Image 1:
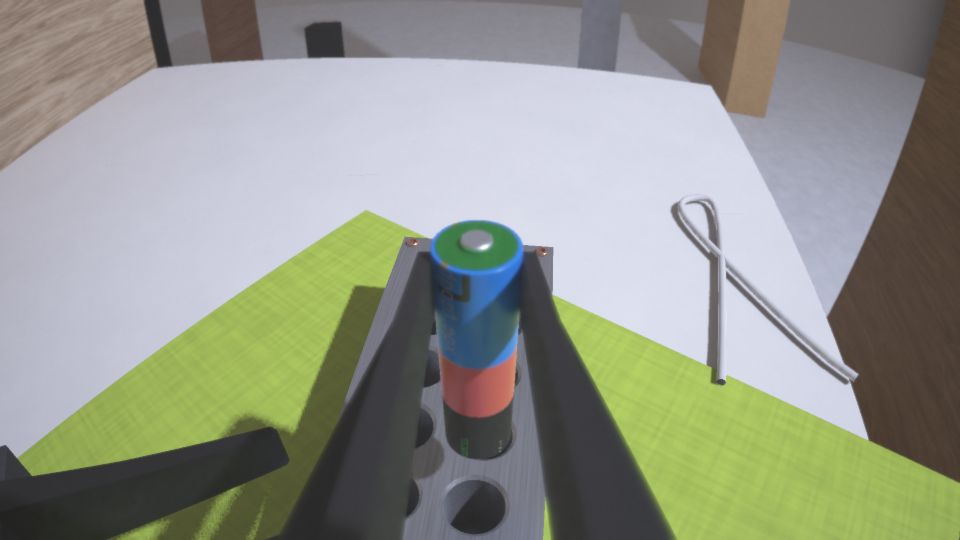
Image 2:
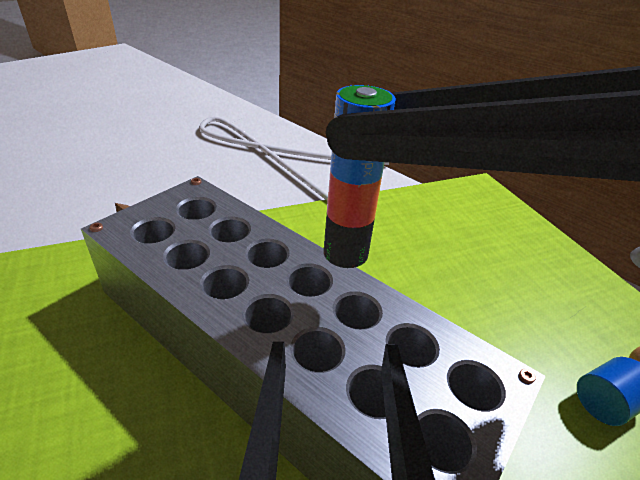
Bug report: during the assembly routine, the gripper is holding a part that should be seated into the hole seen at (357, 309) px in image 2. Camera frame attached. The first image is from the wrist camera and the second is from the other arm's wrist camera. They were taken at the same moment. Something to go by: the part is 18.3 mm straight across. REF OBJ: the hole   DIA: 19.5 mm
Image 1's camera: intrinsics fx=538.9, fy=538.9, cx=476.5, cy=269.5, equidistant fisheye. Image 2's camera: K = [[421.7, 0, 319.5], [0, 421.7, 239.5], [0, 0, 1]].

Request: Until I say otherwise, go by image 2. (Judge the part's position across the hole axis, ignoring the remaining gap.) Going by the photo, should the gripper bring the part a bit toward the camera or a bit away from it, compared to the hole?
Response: A bit toward the camera, 5 mm.

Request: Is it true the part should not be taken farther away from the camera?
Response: Yes

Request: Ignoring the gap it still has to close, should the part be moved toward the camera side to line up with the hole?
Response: Yes

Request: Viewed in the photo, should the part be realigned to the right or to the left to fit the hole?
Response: Right

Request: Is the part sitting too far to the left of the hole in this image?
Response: Yes

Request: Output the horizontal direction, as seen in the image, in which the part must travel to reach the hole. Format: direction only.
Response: right
